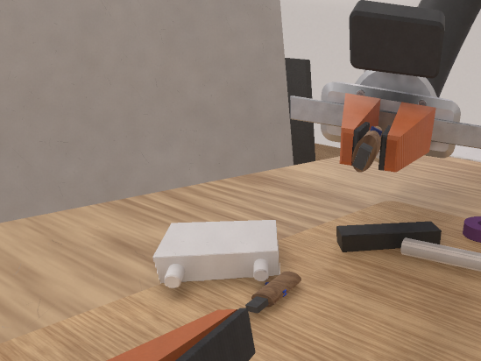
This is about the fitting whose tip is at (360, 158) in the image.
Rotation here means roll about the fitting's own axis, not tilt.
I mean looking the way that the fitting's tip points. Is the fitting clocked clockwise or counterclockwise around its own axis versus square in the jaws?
counterclockwise
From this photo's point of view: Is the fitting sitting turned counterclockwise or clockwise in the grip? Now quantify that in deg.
clockwise, 18 degrees
